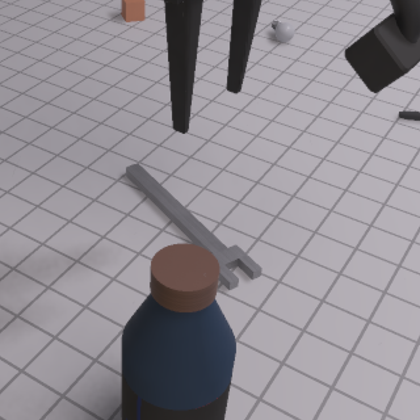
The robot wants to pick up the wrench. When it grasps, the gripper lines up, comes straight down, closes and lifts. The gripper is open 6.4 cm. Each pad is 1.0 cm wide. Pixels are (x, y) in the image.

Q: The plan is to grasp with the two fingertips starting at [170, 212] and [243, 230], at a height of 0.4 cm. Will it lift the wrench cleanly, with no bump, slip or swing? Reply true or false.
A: false
